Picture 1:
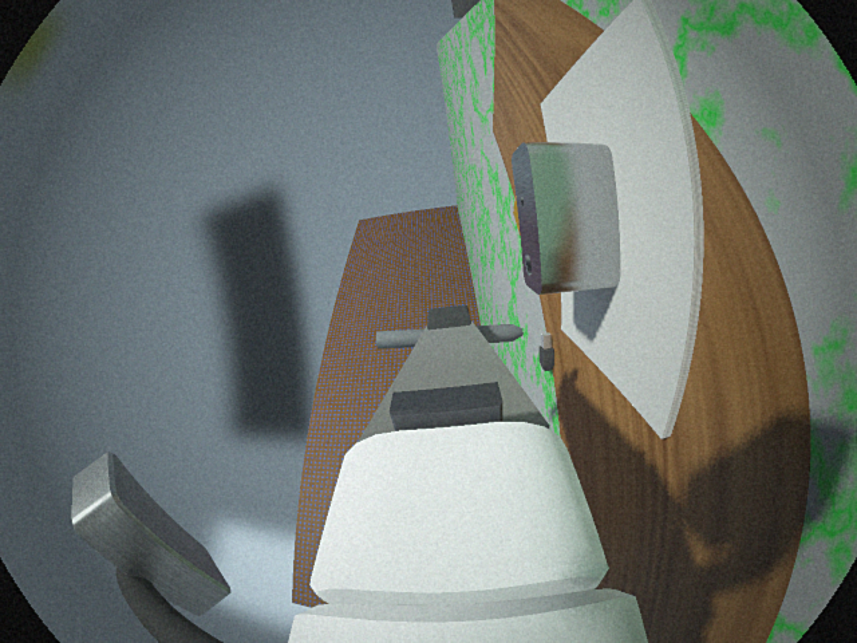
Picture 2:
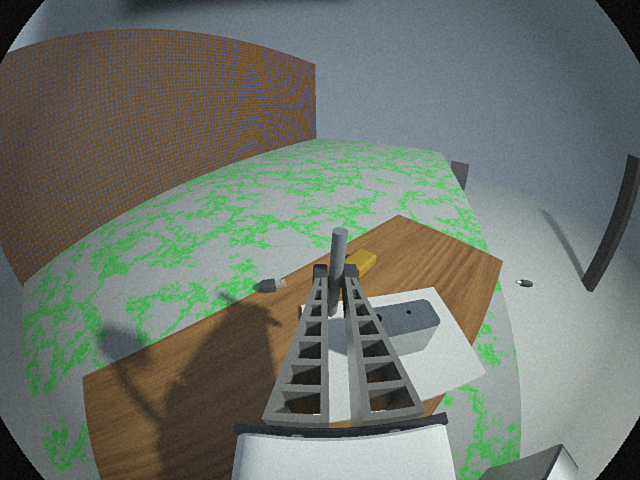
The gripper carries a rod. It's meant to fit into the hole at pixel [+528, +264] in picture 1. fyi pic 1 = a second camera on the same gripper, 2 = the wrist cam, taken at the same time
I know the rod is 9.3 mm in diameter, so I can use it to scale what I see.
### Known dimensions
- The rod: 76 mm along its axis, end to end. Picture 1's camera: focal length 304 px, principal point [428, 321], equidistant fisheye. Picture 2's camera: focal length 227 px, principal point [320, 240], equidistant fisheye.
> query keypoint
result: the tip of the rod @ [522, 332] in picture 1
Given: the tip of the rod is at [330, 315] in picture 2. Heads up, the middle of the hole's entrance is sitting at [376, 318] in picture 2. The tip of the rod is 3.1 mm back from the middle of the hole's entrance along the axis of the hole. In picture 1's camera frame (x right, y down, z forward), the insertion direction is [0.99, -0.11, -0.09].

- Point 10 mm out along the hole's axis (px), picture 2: [378, 310]
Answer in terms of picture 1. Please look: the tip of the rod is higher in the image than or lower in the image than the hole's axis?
Lower
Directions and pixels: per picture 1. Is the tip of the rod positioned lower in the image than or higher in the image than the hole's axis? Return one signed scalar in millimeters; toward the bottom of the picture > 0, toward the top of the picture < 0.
33
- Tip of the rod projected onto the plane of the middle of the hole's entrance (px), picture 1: [527, 331]
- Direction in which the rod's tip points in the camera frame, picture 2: [-0.05, 0.85, 0.53]
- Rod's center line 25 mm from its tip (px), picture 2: [333, 293]
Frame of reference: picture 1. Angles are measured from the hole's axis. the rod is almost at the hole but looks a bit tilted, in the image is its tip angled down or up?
its tip is angled down.
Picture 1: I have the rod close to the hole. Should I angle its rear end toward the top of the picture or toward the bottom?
Bottom
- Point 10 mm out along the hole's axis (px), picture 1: [507, 266]
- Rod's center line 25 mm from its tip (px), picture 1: [475, 335]
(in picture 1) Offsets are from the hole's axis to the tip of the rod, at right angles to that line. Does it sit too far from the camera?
Yes.
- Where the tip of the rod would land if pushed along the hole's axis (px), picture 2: [330, 317]
